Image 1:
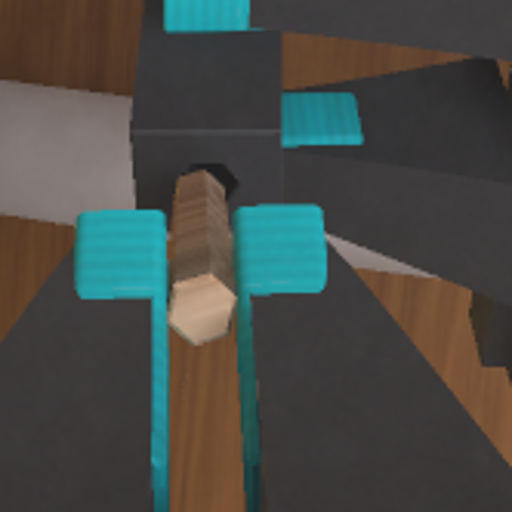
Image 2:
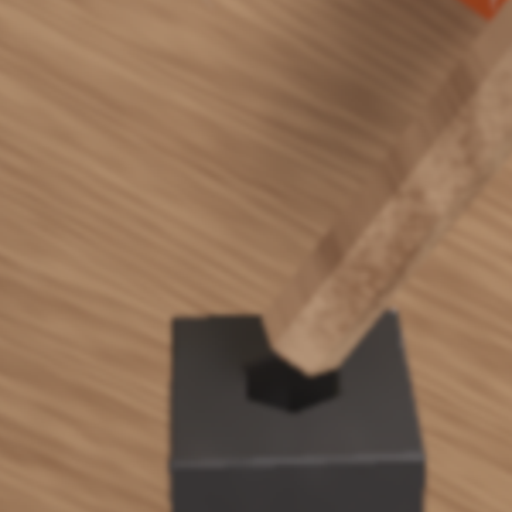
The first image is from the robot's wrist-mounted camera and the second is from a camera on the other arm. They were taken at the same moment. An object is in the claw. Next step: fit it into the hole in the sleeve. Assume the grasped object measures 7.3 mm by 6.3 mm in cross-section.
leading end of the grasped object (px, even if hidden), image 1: (198, 194)
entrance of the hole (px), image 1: (208, 184)
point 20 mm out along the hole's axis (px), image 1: (202, 292)
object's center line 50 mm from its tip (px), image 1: (200, 280)
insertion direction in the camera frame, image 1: [0.03, -0.61, 0.80]
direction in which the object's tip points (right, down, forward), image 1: [-0.01, -0.08, 1.00]
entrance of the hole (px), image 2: (291, 380)
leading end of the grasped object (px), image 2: (296, 345)
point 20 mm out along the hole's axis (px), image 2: (290, 156)
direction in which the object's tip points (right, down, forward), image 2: [-0.54, 0.69, 0.48]
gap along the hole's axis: 2 mm
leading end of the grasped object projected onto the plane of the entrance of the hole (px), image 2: (296, 371)
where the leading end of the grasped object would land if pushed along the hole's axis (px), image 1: (199, 182)
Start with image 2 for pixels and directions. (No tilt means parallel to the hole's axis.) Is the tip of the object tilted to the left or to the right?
The tip is tilted to the left.
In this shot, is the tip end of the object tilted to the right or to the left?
It's tilted to the left.
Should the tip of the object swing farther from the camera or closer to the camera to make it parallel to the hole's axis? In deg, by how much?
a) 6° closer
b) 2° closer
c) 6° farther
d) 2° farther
b
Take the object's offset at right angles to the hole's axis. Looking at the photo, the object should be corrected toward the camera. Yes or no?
Yes
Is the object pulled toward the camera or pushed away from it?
pushed
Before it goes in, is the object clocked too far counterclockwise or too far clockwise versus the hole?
counterclockwise
